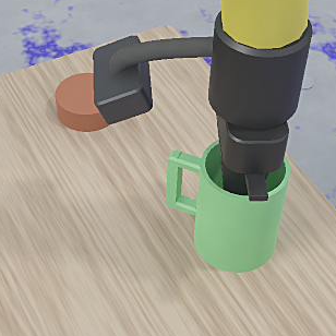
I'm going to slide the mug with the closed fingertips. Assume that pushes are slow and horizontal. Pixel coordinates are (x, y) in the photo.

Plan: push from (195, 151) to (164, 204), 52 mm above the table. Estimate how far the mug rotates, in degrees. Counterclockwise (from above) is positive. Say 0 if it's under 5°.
45
